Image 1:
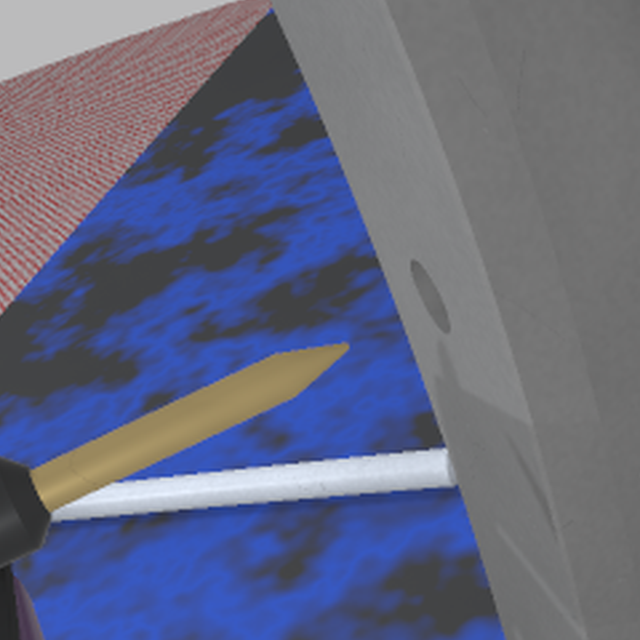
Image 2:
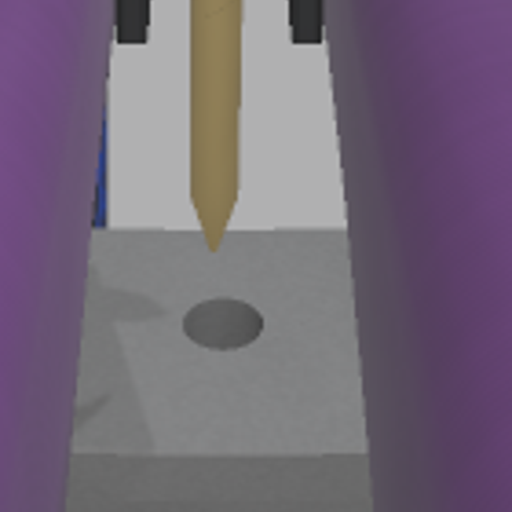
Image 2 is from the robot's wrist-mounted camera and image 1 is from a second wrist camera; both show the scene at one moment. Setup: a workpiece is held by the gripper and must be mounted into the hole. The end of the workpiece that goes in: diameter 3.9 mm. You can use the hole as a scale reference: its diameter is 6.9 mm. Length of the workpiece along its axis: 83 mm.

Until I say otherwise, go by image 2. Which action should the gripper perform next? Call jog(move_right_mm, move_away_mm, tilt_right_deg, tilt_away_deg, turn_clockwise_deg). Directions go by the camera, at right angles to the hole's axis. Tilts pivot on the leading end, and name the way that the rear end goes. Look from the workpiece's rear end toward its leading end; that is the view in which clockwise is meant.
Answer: jog(0.8, 0.0, -1, 0, 0)
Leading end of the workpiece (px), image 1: [348, 345]
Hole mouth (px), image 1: [430, 296]
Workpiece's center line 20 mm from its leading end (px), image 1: [134, 446]
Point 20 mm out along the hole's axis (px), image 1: [220, 398]
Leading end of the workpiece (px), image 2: [213, 250]
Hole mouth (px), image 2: [222, 323]
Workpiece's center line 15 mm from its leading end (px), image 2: [215, 103]
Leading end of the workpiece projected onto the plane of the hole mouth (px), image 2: [213, 323]
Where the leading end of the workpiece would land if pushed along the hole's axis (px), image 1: [432, 304]
